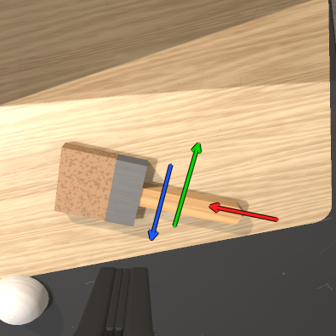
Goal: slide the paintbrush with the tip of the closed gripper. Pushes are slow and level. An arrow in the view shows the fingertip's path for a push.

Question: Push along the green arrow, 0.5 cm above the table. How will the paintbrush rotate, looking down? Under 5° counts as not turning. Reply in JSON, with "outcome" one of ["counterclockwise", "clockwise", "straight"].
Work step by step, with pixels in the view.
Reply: The push goes from (174, 225) to (198, 144).
In the view, it goes mostly up.
The center of mass is at (131, 192).
The push's line passes right of the center of mass.
Pushing up, right of the center of mass, turns it counterclockwise.
Answer: {"outcome": "counterclockwise"}
